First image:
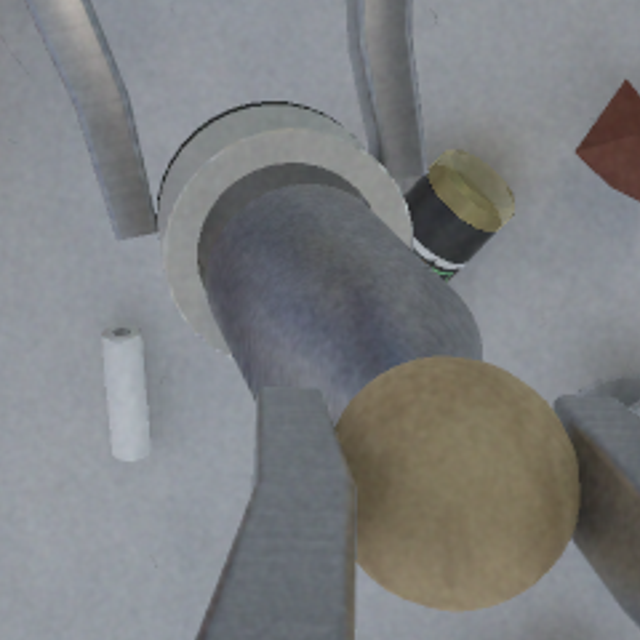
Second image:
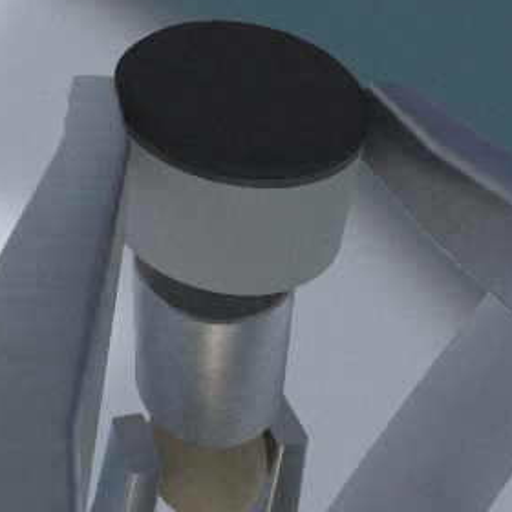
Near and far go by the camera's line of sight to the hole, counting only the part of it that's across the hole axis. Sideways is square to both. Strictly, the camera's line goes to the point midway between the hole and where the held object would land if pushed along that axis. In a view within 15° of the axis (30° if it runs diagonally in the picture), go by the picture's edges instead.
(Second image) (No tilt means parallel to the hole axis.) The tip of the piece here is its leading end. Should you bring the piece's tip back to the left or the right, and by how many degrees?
The right, 4°

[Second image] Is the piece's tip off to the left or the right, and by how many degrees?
The left, 4°

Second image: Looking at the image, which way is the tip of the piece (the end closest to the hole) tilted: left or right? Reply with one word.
left

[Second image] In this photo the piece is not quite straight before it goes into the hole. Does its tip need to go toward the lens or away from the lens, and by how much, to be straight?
Away from the lens, 5°

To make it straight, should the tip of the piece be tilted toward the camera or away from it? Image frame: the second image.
The tip should be tilted 5° away from the camera.
